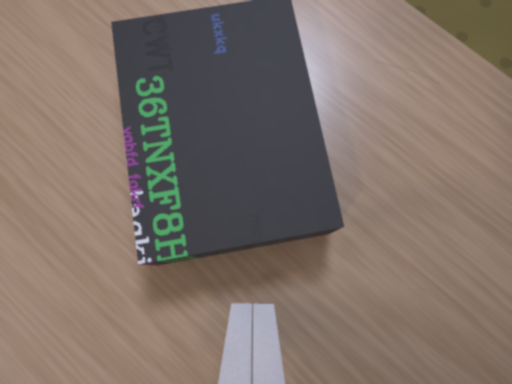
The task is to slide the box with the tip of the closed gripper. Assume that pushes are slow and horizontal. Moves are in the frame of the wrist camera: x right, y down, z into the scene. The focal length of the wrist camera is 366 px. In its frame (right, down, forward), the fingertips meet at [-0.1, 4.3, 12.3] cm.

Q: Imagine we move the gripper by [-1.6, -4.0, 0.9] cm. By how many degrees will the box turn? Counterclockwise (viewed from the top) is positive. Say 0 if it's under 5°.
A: -13

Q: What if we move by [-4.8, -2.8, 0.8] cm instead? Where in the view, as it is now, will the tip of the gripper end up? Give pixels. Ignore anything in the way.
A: [117, 232]

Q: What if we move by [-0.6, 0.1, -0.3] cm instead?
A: [235, 326]

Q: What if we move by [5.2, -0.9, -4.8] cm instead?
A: [506, 355]
